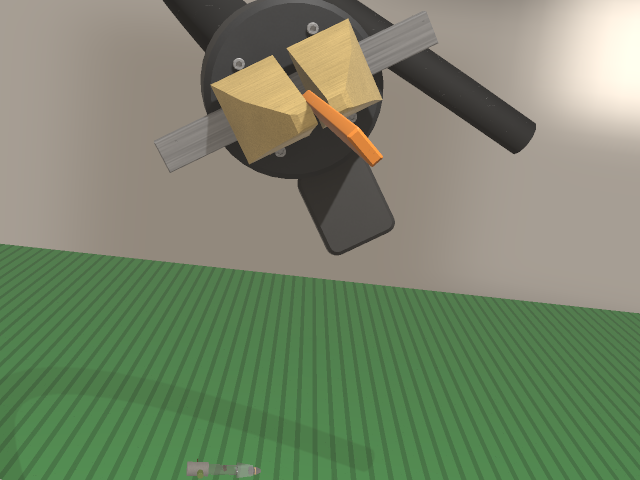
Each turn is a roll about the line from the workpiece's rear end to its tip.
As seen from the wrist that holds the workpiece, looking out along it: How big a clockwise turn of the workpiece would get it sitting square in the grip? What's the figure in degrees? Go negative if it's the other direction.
-16

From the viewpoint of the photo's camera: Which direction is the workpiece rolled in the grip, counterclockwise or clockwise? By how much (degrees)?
Counterclockwise, 16°
